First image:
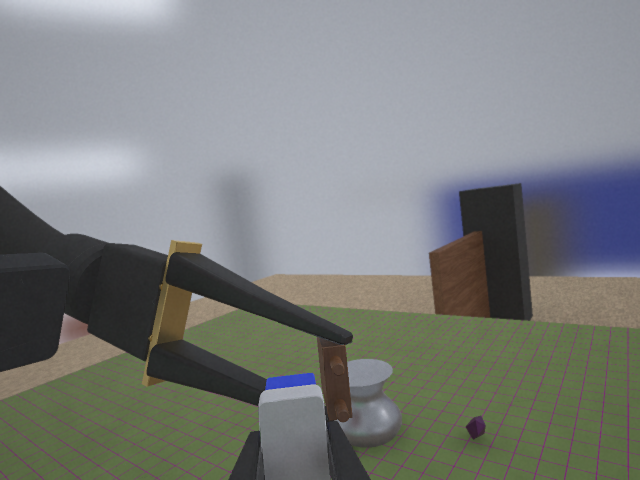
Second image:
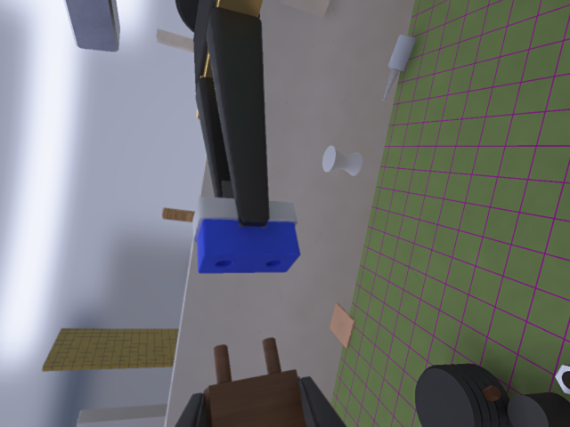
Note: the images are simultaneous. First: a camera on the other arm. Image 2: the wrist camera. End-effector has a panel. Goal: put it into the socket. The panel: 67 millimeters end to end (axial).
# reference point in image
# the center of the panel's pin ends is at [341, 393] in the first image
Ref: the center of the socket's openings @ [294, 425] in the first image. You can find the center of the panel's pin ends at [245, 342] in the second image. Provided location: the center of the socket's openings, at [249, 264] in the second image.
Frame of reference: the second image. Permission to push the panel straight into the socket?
Not yet. Swing the panel's back end 3 deg to the left, pivoting on its tip. Move the panel 5.4 mm to the right and 21.3 mm toward the viewer. Then slide it straight in.
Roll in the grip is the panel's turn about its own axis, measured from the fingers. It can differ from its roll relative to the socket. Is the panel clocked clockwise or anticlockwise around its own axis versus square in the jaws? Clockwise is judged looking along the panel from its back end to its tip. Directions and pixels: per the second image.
Clockwise
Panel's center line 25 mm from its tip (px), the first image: [335, 376]
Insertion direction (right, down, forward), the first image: [0.08, 0.02, -1.00]
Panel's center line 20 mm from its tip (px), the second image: [252, 393]
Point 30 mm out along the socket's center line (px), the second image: [258, 336]
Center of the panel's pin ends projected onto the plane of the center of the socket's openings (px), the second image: [239, 284]
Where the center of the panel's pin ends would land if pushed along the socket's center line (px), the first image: [349, 420]
